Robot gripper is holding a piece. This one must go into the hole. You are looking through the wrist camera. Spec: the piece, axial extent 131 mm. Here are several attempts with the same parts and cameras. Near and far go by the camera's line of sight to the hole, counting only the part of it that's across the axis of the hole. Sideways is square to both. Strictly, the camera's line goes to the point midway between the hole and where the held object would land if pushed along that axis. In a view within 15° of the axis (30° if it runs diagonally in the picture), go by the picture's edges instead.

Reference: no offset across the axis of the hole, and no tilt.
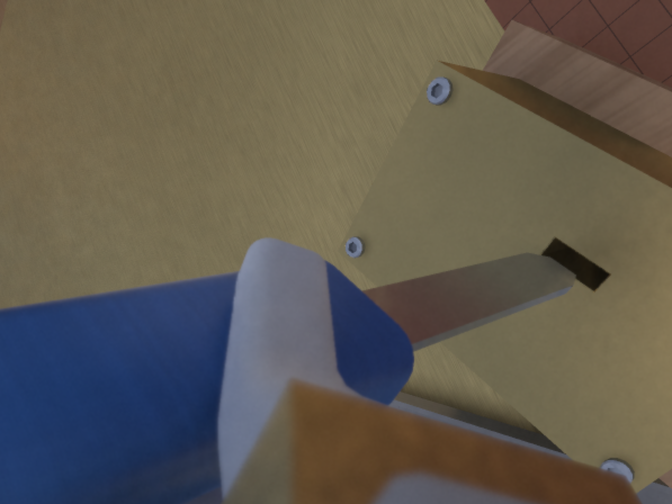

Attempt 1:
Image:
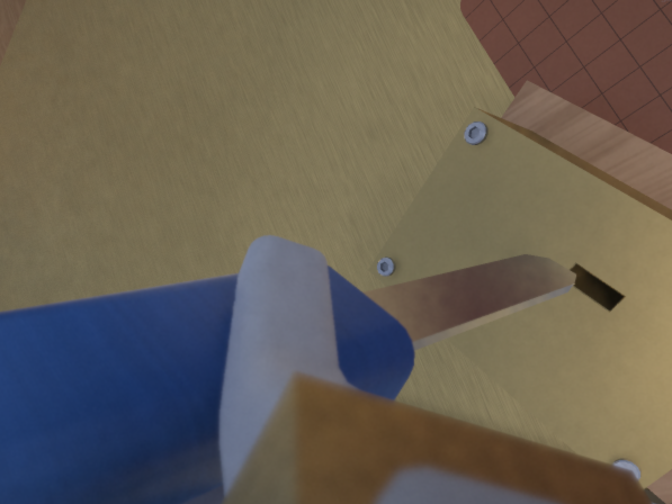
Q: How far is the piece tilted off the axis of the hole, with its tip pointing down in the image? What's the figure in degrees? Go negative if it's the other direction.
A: -5
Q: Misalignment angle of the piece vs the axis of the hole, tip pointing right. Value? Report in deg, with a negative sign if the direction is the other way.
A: 4
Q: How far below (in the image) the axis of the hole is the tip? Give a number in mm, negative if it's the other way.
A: -5.8
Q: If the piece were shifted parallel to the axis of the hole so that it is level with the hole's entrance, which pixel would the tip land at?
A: (599, 264)
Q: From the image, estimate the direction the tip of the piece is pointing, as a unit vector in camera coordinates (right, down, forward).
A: [0.77, -0.20, 0.61]

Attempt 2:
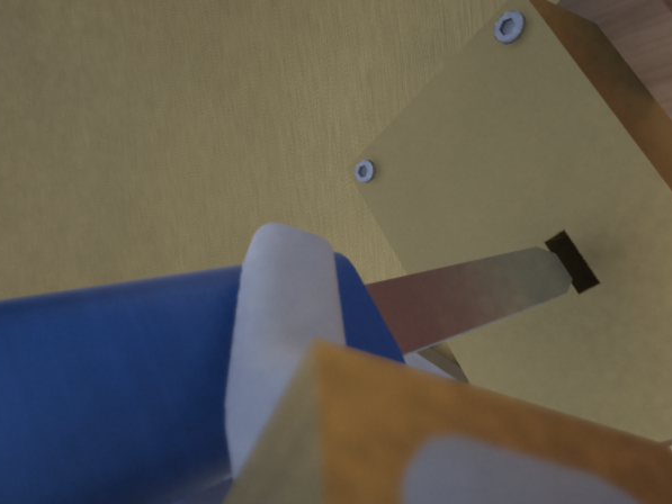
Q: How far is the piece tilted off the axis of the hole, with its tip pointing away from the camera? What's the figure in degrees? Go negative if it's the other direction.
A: 0
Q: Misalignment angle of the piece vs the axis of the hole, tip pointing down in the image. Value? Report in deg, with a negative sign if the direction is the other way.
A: 0
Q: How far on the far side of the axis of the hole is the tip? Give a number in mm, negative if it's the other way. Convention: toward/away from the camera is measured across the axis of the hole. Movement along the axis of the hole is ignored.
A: -0.2
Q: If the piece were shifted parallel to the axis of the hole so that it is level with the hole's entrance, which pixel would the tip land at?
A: (572, 264)
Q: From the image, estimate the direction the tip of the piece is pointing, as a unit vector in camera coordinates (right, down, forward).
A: [0.77, -0.20, 0.61]

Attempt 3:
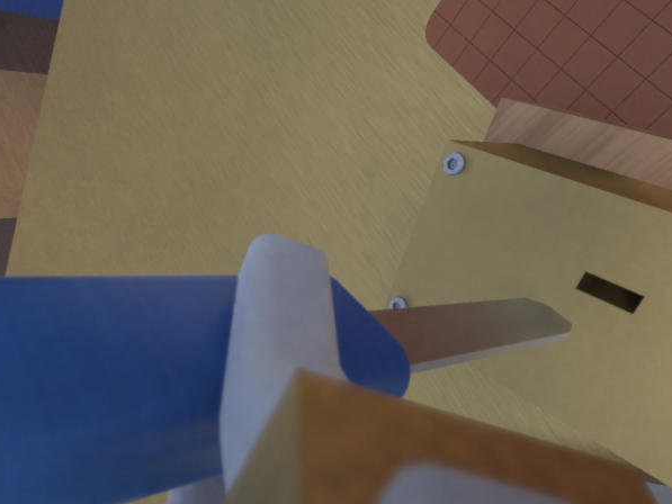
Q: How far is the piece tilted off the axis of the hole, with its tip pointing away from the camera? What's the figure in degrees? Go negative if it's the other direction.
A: 3
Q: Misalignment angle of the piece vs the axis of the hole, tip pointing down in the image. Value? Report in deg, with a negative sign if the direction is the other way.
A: 6
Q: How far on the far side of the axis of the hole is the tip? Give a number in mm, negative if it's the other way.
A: 1.6
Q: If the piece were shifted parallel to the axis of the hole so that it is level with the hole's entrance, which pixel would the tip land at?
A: (602, 296)
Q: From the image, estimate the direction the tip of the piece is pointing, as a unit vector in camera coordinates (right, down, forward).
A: [0.77, -0.08, 0.63]

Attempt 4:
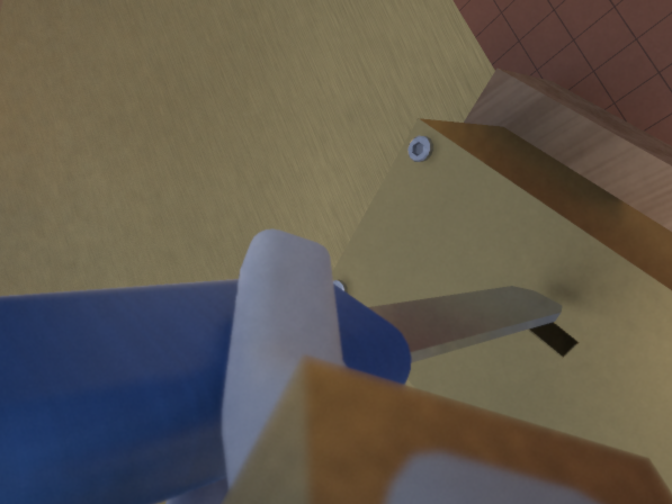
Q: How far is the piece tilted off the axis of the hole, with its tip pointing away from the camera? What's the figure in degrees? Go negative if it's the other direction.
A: 3
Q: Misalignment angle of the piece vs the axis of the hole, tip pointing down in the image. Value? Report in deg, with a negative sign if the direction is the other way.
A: 3
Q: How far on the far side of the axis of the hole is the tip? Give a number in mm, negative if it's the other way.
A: -4.9
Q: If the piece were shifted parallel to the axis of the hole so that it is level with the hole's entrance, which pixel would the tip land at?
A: (552, 298)
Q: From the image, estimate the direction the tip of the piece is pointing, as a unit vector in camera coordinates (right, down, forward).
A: [0.75, -0.13, 0.65]

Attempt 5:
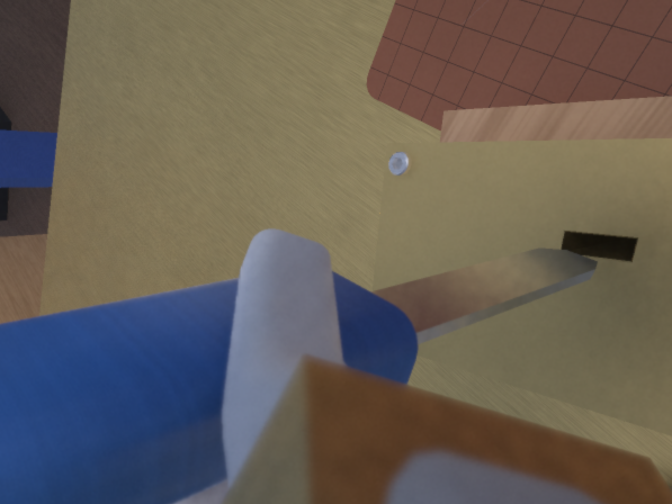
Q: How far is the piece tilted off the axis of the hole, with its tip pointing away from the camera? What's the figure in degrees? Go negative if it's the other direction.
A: -2
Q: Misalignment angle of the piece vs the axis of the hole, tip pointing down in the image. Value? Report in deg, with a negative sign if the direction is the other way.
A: -2
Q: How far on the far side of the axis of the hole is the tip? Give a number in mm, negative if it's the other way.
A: 1.0
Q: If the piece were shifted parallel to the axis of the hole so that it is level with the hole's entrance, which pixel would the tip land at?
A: (593, 255)
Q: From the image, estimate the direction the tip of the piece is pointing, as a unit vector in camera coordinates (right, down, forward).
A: [0.79, -0.22, 0.58]

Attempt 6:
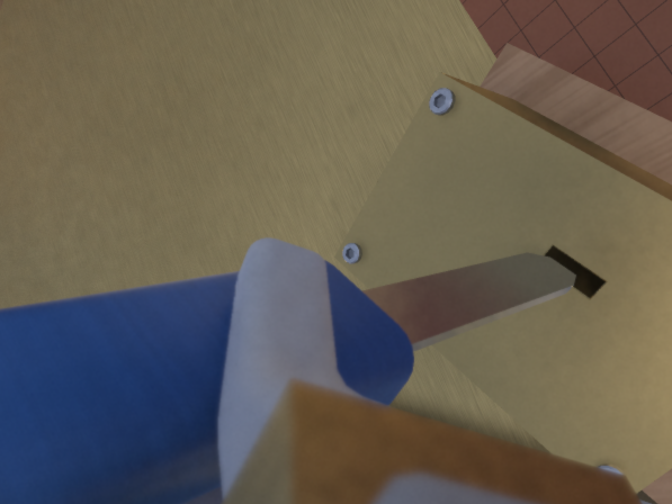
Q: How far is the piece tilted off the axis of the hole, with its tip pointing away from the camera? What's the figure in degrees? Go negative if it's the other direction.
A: -3
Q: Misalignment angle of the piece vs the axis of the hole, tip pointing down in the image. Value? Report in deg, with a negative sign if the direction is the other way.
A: -3
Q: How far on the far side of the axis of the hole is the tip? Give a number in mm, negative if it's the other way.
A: -1.2
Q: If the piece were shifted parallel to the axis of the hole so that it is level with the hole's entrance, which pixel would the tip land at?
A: (575, 265)
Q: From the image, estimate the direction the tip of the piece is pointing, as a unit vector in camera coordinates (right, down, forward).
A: [0.77, -0.20, 0.61]

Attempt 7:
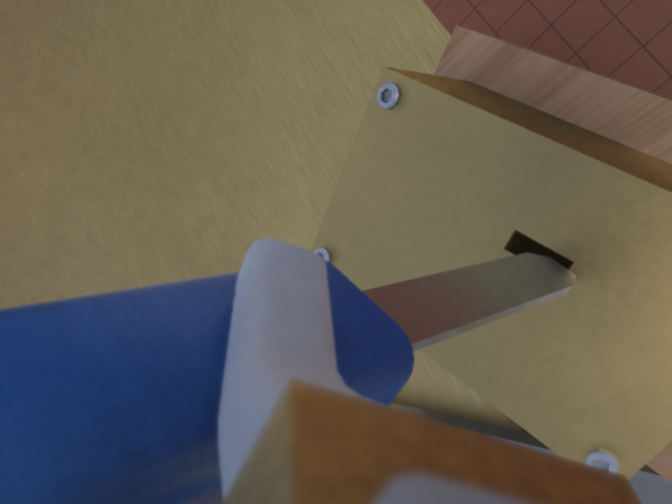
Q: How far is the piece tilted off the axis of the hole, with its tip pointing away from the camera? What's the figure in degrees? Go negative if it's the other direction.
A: -1
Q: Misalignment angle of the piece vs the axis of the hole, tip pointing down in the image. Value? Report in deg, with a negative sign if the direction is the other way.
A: 2
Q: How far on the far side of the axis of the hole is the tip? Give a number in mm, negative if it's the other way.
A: -3.7
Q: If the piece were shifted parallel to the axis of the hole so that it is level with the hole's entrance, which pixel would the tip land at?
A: (561, 267)
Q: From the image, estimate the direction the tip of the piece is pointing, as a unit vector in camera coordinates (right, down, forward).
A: [0.77, -0.20, 0.61]
